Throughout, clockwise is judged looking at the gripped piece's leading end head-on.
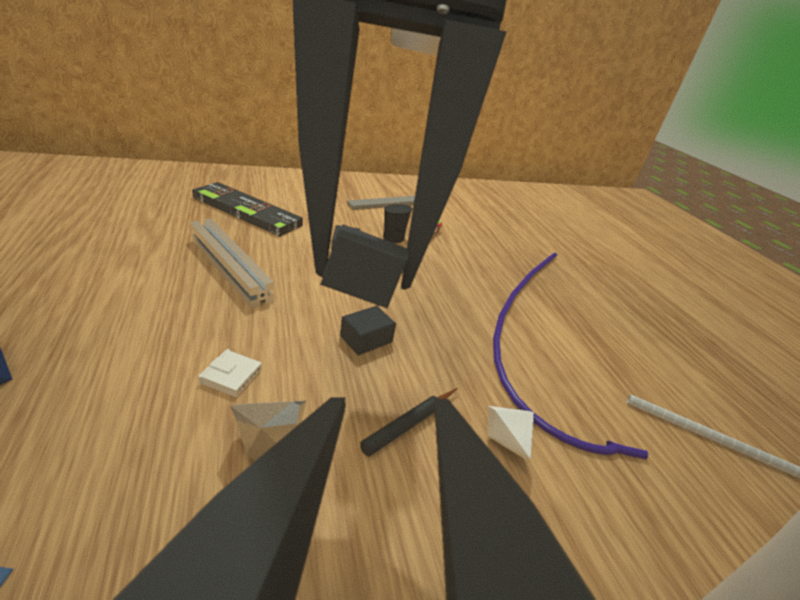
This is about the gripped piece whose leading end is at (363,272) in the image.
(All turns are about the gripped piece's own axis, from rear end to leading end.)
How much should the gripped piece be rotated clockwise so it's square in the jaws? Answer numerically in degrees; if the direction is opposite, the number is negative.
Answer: -11.9
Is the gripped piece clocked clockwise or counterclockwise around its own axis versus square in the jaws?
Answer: clockwise
